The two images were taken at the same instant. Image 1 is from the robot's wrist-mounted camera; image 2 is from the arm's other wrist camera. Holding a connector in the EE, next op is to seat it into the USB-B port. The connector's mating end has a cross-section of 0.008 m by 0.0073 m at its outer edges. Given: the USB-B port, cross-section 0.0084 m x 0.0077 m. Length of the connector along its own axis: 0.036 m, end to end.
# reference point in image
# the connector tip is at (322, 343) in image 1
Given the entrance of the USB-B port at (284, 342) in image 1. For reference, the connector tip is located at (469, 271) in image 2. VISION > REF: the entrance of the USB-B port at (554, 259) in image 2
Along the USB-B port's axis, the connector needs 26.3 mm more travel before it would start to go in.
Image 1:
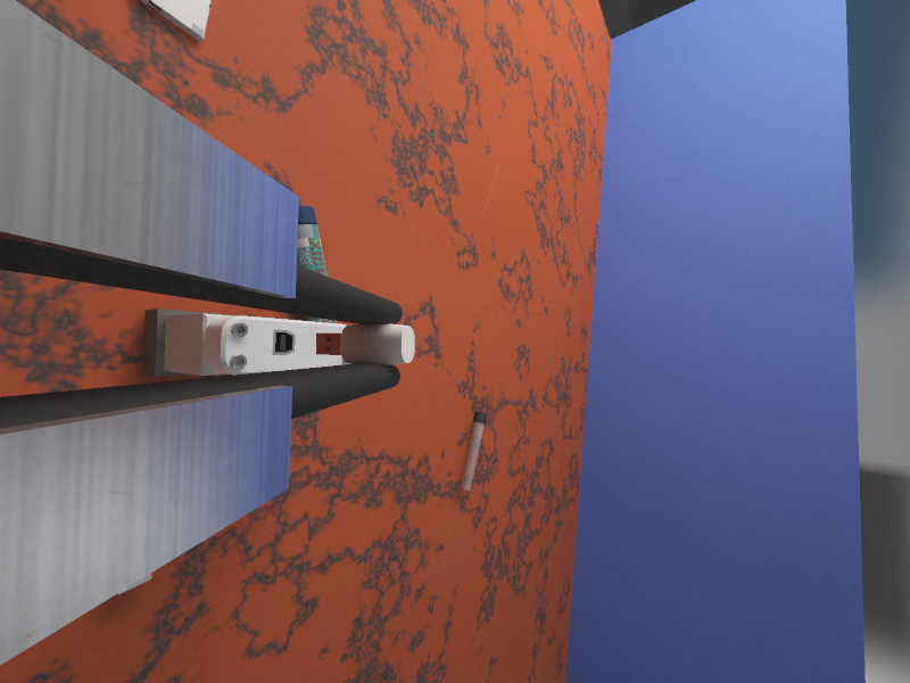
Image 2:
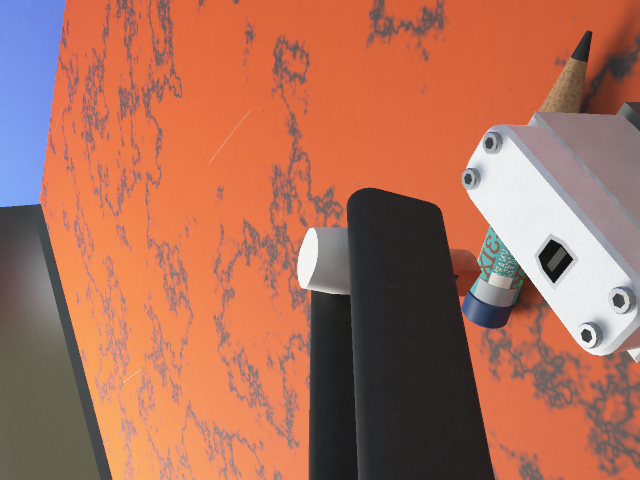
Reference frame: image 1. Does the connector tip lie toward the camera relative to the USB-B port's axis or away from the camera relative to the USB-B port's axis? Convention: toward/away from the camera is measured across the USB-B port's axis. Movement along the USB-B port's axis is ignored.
Toward

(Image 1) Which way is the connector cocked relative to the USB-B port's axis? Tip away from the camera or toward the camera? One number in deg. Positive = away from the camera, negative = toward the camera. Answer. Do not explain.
-13

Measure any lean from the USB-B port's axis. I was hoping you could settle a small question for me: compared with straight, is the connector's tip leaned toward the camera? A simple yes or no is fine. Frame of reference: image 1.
Yes

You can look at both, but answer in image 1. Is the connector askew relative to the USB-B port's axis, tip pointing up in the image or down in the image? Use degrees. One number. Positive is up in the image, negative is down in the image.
-1

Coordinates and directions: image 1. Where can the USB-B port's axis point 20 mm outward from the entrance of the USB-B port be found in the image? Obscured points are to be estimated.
(314, 343)

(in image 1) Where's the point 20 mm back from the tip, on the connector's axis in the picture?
(367, 344)

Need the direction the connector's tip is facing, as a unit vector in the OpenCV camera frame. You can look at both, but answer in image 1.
[-0.94, 0.00, 0.34]

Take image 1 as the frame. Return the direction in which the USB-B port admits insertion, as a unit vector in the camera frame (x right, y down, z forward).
[-0.84, -0.02, 0.54]

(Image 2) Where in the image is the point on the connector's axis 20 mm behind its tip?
(383, 264)

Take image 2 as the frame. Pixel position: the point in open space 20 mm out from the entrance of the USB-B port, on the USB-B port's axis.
(488, 266)

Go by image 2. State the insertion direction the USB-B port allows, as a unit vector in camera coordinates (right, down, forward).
[0.87, -0.06, 0.48]

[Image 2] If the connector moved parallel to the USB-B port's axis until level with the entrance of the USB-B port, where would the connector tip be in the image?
(556, 262)

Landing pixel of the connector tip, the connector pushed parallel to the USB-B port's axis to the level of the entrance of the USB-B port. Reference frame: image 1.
(281, 342)
